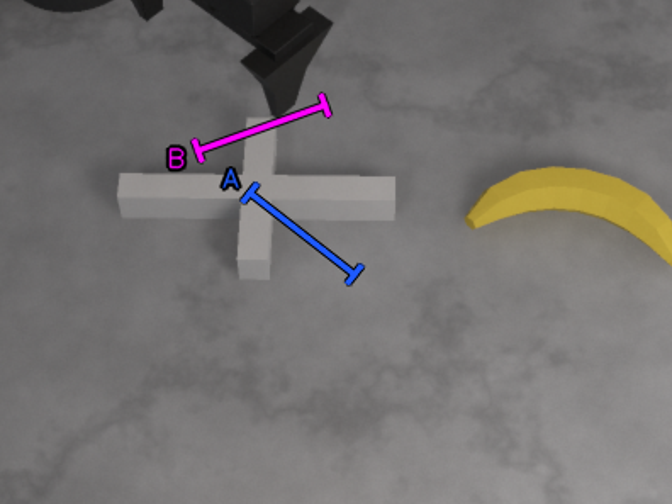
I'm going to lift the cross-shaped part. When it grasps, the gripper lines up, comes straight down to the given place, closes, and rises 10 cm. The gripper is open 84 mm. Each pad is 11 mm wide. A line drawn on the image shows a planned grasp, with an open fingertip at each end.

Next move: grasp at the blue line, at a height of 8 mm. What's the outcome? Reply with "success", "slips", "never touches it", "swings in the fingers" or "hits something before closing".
hits something before closing
